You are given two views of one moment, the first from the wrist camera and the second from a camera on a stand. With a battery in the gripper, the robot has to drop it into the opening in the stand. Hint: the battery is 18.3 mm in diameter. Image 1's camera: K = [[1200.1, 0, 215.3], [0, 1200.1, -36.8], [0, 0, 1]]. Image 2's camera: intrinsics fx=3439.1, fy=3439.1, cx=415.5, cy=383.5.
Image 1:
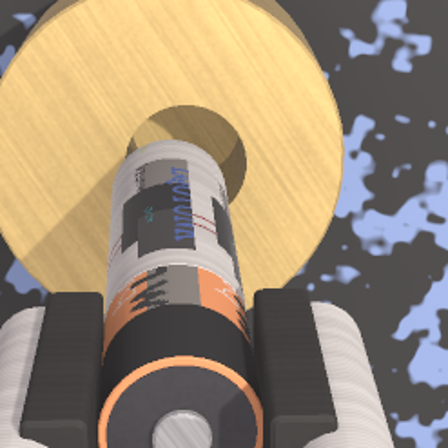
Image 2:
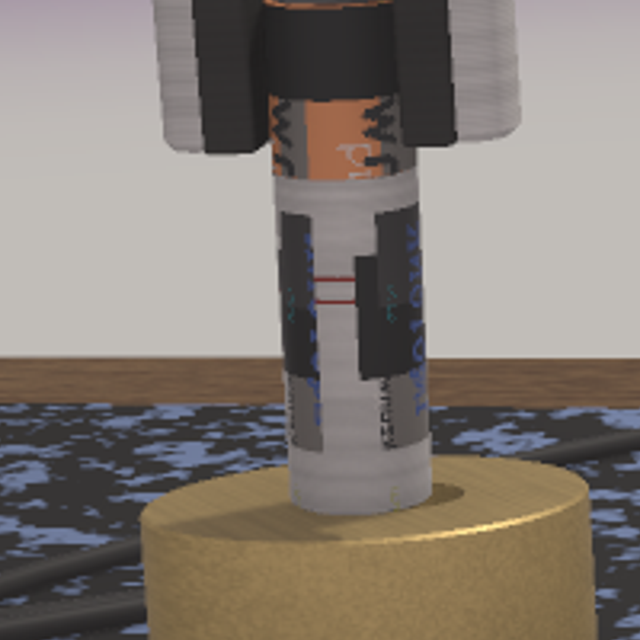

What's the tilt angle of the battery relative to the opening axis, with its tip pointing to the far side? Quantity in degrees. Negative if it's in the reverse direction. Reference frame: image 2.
+5
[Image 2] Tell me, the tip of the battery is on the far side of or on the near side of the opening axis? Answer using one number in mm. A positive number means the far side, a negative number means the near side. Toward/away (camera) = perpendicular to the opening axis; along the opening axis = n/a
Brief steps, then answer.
Image 2: tip at [361, 497], opening at [389, 496]
Image 1: tip at [168, 192], opening at [185, 164]
Let g be the gap along the axis, d the offset away from image 2's camera, and s the offset to the right in image 2
s ≈ -3.6 mm
In image 2 it looks 0.2 mm out along the axis: 0.98 g + 0.18 d = 0.2
In image 1 it looks 4.4 mm out along the axis: 0.3 g - 0.93 d - 0.21 s = 4.4
Solving: g = 0.9 mm, d = -3.6 mm
Answer: -3.6
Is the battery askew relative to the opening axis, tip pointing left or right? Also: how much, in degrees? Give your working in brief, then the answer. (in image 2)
Tip at [361, 497]
50 mm back along its center line: [342, 113]
If it were straight, that would be at [336, 109]
The difference has a component of 6.3 px right
At about 7.94 px/mm, that's 6.3 / 7.94 = 0.8 mm
Its rear end leans asin(0.8 / 50) = 1° that way, so its tip points left
Answer: 1 degree left
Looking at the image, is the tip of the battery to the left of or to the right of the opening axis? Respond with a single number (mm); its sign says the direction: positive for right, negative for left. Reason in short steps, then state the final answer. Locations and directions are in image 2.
Tip at [361, 497], opening at [389, 496]
Gap along the axis ≈ 0.9 mm
Pushed straight in, it lands at [361, 503]
Its miss has a component of 28.1 px left
Scale that way ≈ 7.73 px/mm
Offset = 28.1 / 7.73 = 3.6 mm
Answer: -3.6
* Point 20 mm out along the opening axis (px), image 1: [185, 205]
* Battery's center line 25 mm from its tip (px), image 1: [172, 263]
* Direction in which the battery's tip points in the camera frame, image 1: [-0.06, -0.22, 0.97]
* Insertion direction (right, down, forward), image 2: [0.06, 0.99, 0.15]
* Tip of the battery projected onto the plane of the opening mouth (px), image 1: [169, 190]
